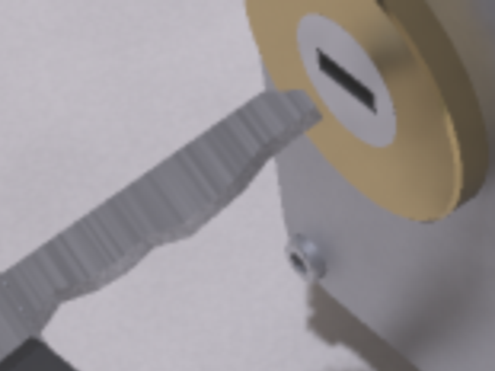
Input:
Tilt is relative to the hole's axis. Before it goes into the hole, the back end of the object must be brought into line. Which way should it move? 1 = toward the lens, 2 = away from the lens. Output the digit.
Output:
1
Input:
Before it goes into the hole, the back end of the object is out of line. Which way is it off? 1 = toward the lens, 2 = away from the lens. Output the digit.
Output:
2
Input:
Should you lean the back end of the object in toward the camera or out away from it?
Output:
toward
